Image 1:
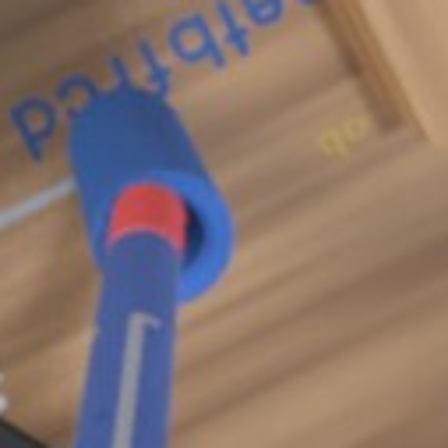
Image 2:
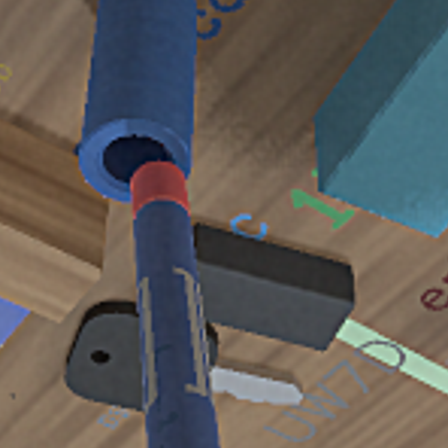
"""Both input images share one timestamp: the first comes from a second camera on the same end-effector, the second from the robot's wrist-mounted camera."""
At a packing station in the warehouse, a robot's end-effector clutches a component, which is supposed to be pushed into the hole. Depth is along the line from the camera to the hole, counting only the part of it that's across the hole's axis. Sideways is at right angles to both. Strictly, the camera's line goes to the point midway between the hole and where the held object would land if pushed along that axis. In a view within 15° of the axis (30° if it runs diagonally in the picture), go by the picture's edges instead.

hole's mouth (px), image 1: x=163, y=240
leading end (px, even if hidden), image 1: x=149, y=211
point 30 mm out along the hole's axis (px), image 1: x=207, y=357
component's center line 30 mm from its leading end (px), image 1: x=130, y=364
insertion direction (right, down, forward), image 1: [-0.05, -0.18, 0.98]
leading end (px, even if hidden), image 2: x=158, y=181
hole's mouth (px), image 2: x=135, y=164
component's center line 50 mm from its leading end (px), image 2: x=180, y=410
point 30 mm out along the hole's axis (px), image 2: x=121, y=324
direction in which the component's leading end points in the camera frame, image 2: [-0.08, -0.51, 0.85]
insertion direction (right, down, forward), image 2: [0.02, -0.68, 0.73]
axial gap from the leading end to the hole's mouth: 1 mm
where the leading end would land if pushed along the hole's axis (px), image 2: x=158, y=177
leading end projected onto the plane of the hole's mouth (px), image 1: x=148, y=209
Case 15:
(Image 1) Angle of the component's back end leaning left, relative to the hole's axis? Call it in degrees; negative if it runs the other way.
12.6
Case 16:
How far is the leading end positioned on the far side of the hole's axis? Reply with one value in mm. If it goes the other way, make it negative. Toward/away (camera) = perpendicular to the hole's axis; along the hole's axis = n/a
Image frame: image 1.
-4
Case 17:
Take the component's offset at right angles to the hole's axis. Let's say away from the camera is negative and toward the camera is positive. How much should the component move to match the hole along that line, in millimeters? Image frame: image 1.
-4 mm
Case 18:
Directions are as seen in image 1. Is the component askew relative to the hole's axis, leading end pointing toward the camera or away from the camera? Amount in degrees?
toward, 3.9°
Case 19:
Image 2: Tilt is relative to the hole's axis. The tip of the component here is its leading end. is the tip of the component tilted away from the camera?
yes
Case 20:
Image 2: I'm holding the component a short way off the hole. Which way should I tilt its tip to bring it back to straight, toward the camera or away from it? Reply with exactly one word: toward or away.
toward
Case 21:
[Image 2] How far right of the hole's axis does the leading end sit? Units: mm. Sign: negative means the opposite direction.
3
